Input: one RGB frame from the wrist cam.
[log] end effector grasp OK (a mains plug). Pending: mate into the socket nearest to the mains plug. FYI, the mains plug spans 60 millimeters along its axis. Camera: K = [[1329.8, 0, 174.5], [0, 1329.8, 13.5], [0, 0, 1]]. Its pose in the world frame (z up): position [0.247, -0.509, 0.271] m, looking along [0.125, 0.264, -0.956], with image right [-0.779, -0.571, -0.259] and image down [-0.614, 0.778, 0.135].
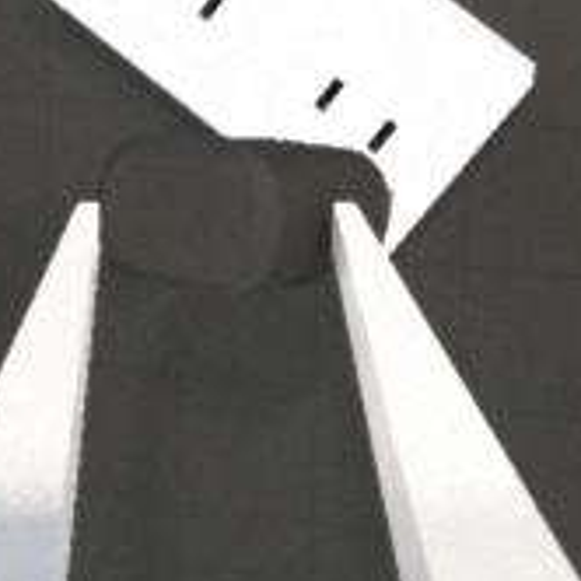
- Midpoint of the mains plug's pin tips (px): [355, 202]
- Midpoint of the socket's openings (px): [355, 115]
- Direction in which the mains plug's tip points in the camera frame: [0.50, 0.10, 0.86]
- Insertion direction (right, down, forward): [0.26, -0.13, 0.96]
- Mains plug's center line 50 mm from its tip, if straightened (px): [306, 304]
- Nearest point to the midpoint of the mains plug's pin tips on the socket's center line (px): [329, 157]
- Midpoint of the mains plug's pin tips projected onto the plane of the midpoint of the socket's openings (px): [377, 155]
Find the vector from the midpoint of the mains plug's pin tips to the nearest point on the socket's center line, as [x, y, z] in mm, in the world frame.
[8.0, -3.4, 0.0]
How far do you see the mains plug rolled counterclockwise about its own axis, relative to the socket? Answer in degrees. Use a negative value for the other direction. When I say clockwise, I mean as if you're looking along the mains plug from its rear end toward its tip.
34.6
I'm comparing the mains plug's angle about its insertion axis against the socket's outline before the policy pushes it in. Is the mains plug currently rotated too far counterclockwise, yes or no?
Yes.
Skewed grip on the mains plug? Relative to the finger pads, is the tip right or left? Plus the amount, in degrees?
Right, 30.0°
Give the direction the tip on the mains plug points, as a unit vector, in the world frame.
[-0.34, 0.02, -0.94]
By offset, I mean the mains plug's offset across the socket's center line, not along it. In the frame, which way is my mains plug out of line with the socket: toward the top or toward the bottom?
bottom
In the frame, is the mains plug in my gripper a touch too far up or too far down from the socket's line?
down
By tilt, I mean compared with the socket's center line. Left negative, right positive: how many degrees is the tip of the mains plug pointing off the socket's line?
15.4°
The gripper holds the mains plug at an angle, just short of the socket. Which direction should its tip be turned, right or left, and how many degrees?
Left, 15.4 degrees
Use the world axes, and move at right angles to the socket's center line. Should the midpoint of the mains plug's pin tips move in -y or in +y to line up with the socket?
-y
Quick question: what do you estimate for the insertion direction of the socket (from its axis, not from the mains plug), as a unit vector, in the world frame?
[0.00, 0.00, -1.00]
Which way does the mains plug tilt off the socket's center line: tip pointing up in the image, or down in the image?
Down
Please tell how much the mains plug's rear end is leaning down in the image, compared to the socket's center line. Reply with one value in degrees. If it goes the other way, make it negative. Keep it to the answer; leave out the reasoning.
-12.4
